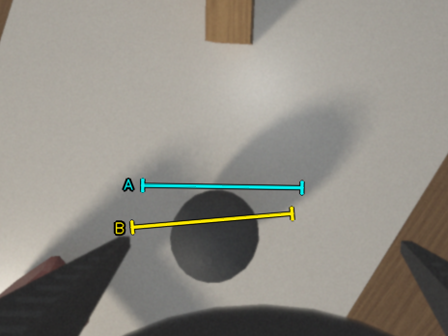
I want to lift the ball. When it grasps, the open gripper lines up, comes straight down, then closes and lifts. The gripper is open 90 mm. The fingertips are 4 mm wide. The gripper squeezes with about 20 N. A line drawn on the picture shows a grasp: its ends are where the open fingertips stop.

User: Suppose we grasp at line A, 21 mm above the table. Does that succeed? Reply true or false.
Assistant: false
